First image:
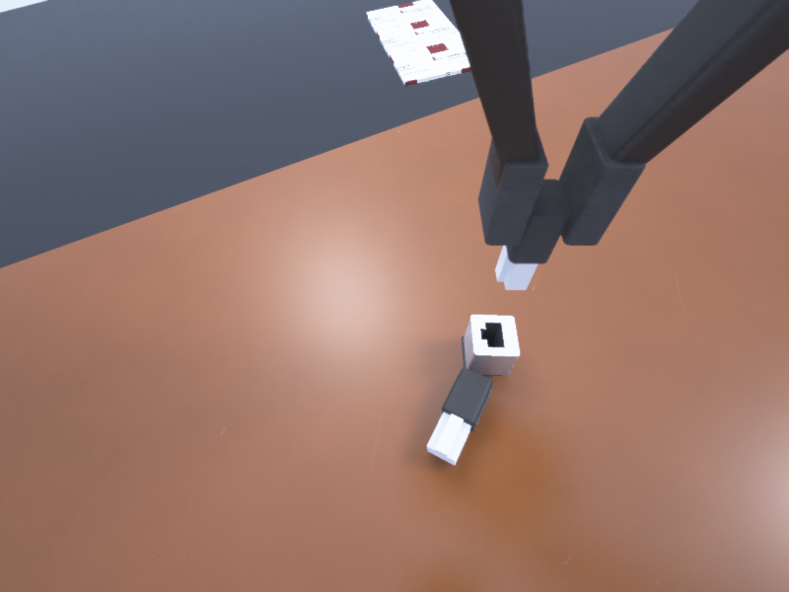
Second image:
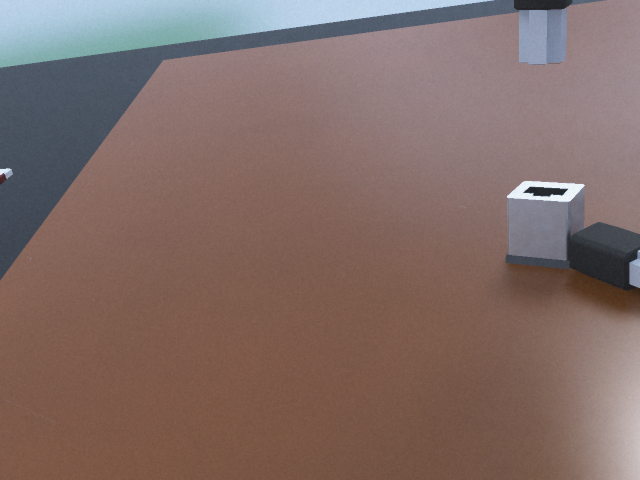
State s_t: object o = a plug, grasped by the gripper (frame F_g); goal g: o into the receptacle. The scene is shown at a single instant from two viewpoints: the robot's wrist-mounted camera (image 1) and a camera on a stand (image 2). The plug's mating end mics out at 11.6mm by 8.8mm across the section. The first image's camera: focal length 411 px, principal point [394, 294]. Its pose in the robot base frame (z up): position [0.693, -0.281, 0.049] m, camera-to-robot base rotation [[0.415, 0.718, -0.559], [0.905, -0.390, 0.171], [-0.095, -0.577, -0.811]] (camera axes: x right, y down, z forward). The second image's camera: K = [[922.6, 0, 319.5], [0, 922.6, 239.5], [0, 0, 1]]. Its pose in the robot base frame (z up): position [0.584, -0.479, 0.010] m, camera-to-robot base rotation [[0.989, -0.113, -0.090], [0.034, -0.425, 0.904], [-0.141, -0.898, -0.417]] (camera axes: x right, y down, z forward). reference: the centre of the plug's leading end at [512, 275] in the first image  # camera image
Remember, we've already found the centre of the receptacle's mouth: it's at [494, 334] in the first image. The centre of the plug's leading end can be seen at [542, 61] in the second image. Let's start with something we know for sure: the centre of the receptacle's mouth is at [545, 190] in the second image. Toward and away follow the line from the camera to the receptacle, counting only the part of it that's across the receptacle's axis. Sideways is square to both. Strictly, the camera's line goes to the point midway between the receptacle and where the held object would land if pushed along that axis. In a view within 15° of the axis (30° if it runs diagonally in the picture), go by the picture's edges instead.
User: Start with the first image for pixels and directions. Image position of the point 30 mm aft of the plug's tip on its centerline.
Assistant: [539, 210]
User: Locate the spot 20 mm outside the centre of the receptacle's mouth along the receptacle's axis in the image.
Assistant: [506, 307]
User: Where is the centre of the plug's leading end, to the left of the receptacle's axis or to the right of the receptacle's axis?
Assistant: left
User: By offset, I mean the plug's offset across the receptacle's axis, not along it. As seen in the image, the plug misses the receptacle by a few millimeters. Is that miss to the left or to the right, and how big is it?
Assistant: To the left, 2.4 mm
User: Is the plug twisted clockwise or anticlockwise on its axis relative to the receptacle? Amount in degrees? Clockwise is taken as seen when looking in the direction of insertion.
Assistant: anticlockwise, 2°
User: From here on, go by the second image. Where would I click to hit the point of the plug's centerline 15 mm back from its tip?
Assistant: [543, 7]
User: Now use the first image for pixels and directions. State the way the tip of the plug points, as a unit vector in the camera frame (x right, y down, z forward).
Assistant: [0.00, 0.55, 0.83]
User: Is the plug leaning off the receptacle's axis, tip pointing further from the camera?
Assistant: yes
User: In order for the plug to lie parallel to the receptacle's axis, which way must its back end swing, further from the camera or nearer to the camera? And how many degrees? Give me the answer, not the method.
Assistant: further, 2°
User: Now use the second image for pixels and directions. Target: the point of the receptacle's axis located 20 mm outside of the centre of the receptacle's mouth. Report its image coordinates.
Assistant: [545, 125]
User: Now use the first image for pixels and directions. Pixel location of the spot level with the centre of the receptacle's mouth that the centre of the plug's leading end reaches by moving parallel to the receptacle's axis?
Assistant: [488, 334]
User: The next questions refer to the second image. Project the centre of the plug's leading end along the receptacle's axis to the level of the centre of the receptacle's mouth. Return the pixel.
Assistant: [543, 193]
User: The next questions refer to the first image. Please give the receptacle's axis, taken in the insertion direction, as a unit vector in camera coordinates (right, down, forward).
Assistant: [-0.02, 0.58, 0.82]
